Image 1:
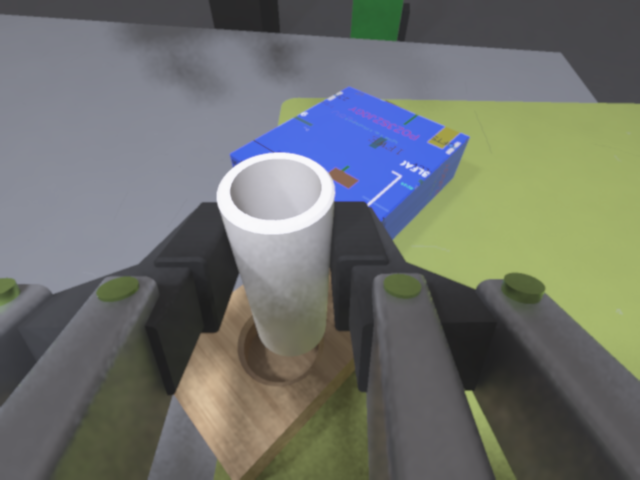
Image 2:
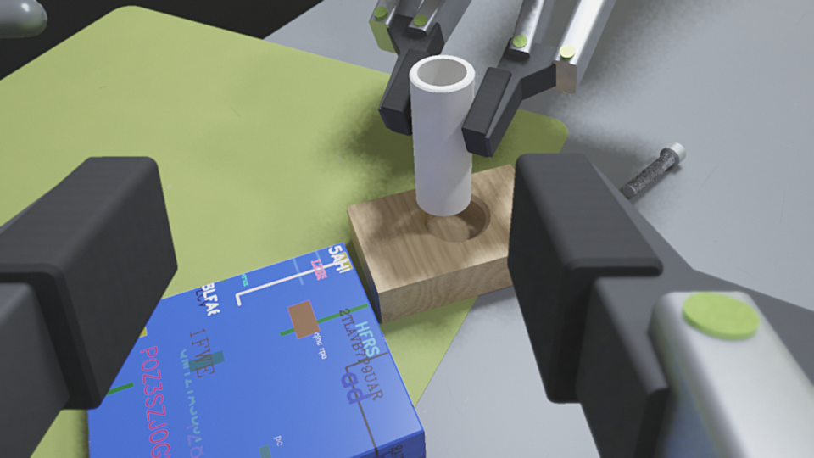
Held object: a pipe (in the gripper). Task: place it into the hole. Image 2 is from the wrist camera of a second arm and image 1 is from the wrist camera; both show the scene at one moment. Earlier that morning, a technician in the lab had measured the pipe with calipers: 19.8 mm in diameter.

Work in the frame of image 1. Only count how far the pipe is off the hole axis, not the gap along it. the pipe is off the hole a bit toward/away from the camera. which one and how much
away, 1 mm

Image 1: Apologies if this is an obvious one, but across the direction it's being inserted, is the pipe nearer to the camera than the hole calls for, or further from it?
further

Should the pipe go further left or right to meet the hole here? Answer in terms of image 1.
left
